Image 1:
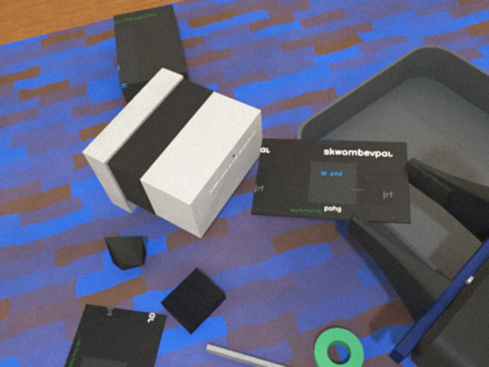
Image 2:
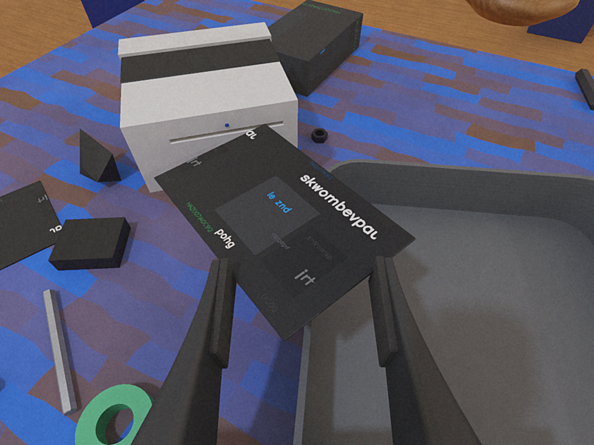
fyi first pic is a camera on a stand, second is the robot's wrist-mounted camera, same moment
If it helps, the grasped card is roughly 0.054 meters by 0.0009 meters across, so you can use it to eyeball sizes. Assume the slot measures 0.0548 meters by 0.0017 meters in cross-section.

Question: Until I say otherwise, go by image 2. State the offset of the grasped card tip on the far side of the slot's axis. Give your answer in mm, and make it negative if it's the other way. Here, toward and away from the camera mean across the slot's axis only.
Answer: -9.6
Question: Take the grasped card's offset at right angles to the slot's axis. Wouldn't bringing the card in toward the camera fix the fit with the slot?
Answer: No
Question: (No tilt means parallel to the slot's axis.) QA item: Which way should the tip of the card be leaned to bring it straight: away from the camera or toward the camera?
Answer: The tip should be leaned 3° toward the camera.
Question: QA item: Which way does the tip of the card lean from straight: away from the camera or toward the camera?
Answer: The tip leans 3° away from the camera.
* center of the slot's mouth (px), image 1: (234, 159)
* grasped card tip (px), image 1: (256, 174)
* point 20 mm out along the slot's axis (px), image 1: (261, 171)
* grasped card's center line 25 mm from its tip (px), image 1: (299, 176)
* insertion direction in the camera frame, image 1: [-0.85, -0.40, 0.34]
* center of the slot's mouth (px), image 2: (228, 132)
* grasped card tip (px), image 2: (213, 149)
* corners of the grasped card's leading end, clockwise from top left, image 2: (156, 175), (262, 124), (262, 126), (157, 177)
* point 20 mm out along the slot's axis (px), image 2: (235, 159)
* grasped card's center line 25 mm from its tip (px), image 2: (245, 179)
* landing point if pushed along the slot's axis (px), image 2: (206, 118)
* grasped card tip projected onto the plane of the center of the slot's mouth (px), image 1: (225, 160)
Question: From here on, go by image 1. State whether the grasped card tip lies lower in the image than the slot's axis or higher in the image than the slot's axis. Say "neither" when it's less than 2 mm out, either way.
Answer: lower
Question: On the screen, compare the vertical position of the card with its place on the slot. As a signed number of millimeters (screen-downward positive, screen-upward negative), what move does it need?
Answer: -2.6 mm
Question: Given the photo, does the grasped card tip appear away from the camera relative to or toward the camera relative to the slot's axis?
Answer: toward
